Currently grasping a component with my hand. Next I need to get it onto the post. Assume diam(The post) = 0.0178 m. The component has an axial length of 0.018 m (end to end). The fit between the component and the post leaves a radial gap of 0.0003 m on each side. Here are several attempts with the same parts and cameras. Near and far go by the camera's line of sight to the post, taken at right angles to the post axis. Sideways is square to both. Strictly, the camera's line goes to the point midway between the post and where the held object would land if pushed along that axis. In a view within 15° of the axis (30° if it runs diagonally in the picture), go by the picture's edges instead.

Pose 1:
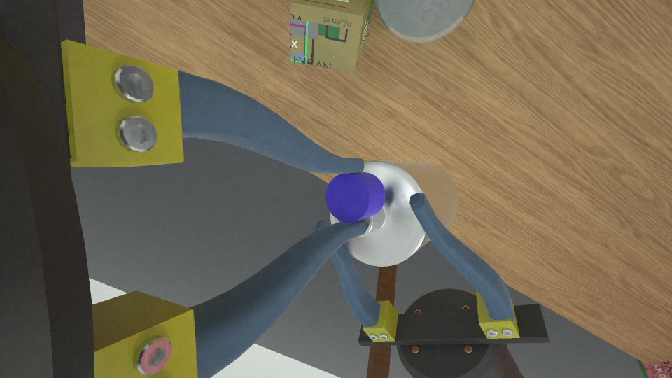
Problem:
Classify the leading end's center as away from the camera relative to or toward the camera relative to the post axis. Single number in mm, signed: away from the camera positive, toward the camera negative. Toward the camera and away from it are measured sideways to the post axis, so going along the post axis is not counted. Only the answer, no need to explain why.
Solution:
-9.6
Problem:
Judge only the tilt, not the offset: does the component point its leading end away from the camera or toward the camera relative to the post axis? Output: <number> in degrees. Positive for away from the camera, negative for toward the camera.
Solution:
0
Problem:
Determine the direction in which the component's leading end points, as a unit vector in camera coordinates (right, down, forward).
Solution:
[0.52, -0.07, 0.85]

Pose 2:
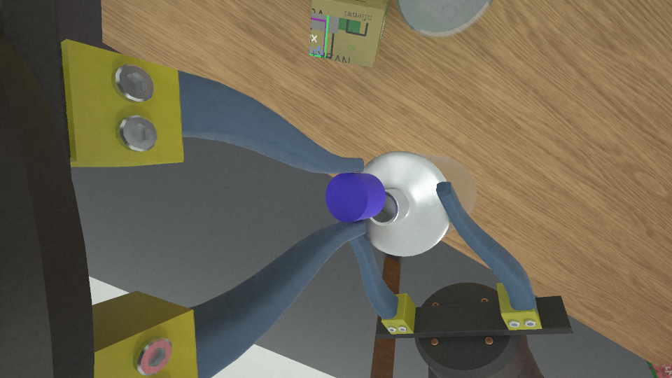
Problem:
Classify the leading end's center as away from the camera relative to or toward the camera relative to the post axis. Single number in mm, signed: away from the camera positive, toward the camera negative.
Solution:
1.7
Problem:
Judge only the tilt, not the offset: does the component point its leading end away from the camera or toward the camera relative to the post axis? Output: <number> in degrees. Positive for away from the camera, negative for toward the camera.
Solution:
-1
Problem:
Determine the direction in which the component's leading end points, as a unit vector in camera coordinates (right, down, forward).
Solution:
[0.55, -0.02, 0.83]

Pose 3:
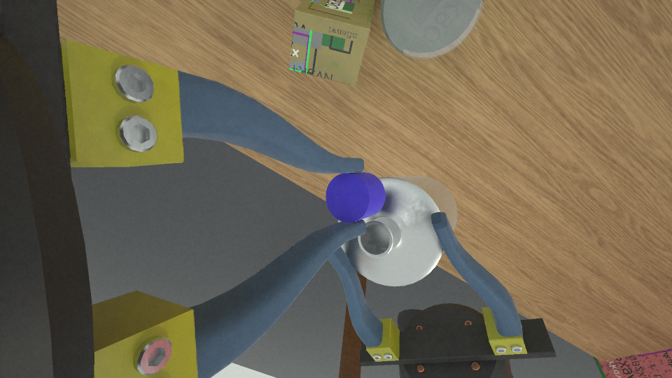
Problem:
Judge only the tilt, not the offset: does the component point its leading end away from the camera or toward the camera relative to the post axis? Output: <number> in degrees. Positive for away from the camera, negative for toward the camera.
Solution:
-6
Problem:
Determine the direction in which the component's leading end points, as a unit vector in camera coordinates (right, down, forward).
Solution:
[0.52, -0.07, 0.85]
